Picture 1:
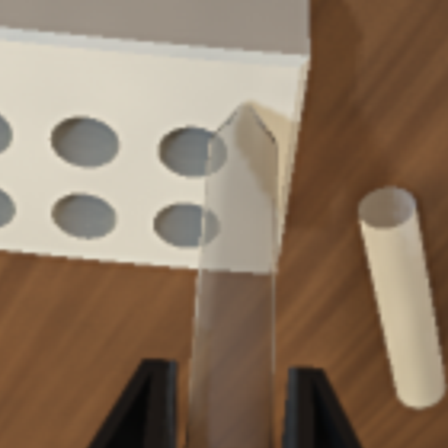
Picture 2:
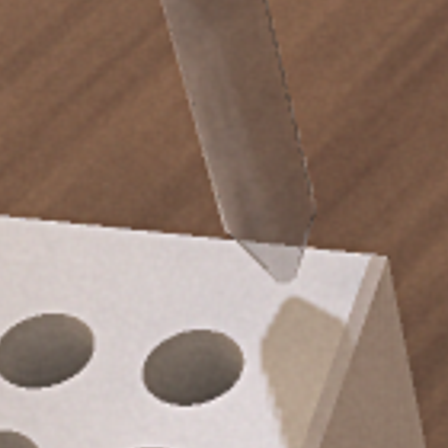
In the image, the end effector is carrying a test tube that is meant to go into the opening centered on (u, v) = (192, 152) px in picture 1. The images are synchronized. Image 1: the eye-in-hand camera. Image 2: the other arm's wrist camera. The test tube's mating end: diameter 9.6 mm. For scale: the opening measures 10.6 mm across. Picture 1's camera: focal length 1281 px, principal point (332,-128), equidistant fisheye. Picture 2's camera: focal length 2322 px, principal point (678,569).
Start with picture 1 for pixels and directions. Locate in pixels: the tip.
(245,109)
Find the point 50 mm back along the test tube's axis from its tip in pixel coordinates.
(231,383)
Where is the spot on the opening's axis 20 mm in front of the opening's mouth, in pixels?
(185,250)
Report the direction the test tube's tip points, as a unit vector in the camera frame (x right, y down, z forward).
[-0.02, -0.48, 0.88]
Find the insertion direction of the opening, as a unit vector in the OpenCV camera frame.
[-0.04, -0.51, 0.86]
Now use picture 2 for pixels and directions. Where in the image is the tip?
(285,275)
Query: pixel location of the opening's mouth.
(193,367)
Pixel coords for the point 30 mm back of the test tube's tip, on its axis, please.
(226,45)
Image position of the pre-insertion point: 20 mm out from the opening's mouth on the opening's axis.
(149,228)
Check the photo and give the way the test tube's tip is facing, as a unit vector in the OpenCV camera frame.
[0.05, 0.63, 0.78]
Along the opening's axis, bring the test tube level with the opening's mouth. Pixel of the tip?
(289,292)
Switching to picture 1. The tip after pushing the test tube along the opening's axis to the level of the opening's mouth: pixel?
(245,98)
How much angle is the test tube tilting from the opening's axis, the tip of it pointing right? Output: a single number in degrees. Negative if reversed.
1
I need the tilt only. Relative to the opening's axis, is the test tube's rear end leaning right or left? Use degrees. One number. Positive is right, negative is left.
-1
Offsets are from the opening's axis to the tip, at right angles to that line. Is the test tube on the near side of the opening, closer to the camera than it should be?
Yes
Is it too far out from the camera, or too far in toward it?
Too far in toward the camera, 11.4 mm.
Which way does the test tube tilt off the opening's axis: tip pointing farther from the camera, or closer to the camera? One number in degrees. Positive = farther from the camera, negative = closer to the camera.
2
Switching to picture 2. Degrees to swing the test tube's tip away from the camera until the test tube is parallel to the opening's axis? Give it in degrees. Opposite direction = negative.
2
